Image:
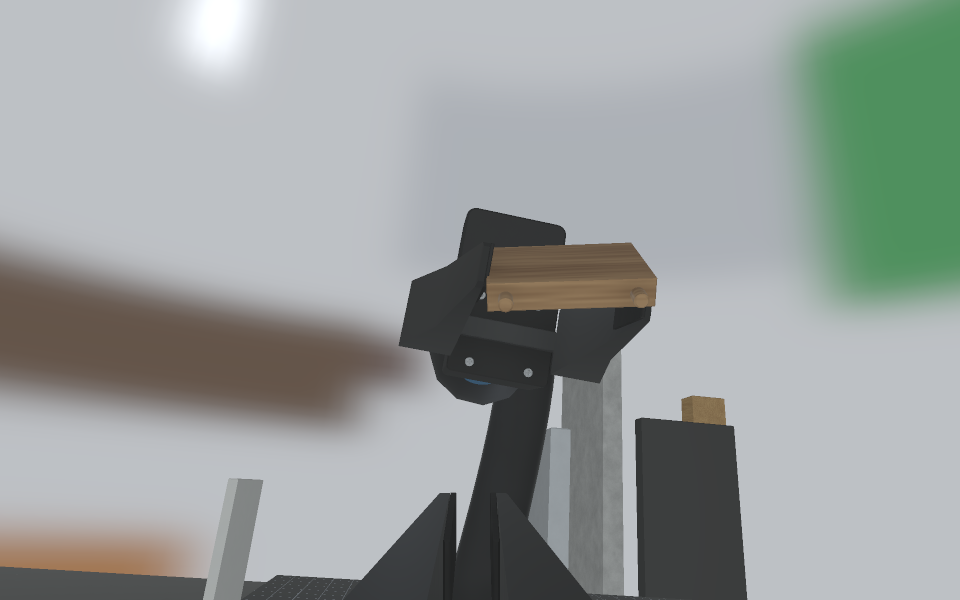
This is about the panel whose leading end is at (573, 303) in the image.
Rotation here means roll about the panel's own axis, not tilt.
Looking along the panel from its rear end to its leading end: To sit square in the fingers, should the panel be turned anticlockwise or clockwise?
anticlockwise
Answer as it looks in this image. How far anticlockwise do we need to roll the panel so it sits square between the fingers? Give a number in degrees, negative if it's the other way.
-15
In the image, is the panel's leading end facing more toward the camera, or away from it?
toward
